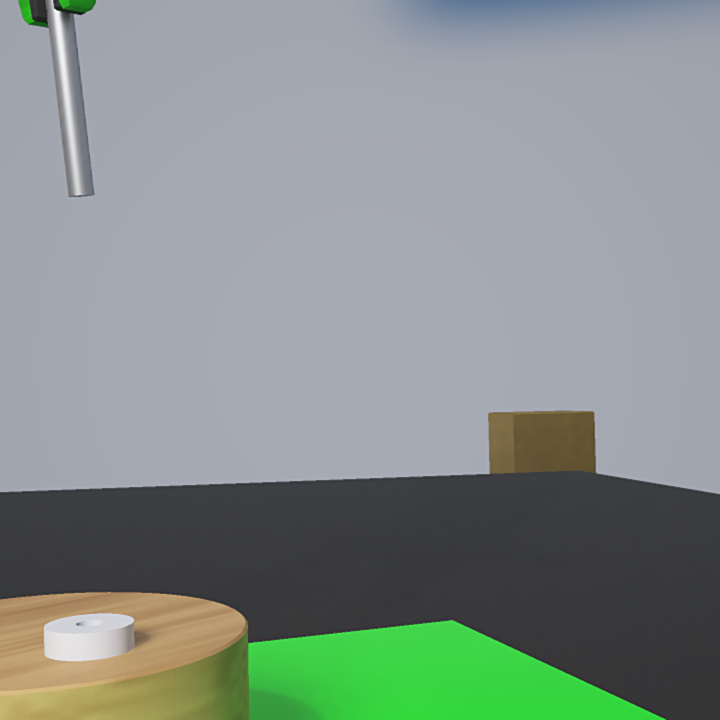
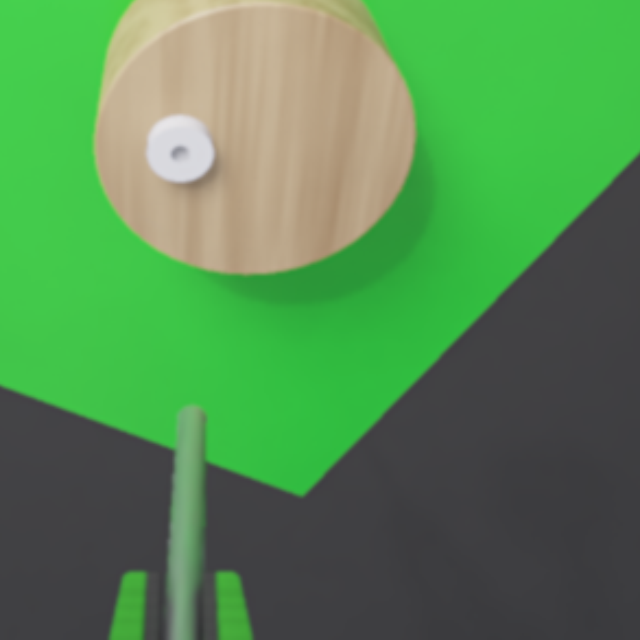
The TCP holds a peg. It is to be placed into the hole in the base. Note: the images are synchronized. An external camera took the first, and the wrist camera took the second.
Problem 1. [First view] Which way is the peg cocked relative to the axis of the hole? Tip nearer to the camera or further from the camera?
further

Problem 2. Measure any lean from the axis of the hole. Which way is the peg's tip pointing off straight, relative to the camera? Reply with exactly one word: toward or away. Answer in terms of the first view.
away

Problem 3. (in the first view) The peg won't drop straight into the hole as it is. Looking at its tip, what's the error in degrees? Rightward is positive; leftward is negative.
+6.0°

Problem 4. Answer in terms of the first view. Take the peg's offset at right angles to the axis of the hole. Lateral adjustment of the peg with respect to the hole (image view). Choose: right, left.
Right

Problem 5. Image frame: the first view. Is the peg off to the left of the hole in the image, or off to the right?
It's off to the left.
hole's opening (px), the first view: (89, 623)
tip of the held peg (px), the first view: (81, 195)
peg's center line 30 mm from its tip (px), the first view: (63, 44)
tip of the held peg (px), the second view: (192, 417)
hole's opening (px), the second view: (180, 154)
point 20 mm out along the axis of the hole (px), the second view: (180, 198)
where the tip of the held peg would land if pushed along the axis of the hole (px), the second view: (186, 154)
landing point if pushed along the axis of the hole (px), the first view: (85, 622)

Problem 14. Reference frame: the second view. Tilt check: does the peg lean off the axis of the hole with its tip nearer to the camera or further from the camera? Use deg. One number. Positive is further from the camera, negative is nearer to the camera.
9.3
